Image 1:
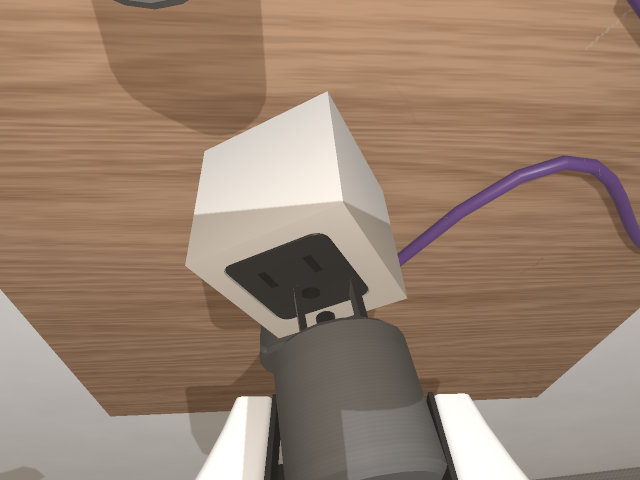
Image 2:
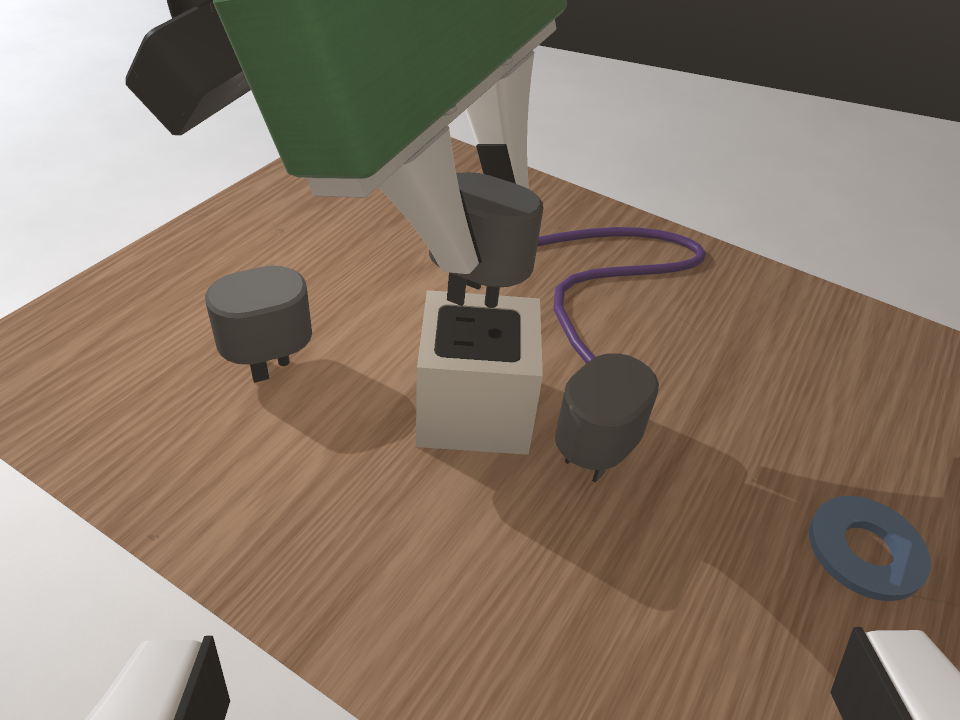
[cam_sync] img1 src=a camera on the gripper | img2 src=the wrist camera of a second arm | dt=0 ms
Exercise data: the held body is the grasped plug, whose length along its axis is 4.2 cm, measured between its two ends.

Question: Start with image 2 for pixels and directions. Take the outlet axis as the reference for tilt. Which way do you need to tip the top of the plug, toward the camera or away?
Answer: toward
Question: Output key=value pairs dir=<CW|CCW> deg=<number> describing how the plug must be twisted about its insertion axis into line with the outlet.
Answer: dir=CCW deg=27
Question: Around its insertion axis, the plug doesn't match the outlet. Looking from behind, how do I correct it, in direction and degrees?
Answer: Counter-clockwise by 27°
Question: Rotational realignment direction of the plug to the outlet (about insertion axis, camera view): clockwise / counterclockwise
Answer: counterclockwise
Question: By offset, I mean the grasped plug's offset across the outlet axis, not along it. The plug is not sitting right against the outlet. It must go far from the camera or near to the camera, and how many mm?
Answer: Near to the camera, by 7.2 mm.
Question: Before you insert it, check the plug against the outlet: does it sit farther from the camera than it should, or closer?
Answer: Farther
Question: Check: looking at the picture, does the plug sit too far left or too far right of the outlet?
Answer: Too far left
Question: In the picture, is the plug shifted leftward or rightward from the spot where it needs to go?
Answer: It's shifted leftward.
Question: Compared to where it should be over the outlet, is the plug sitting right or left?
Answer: left
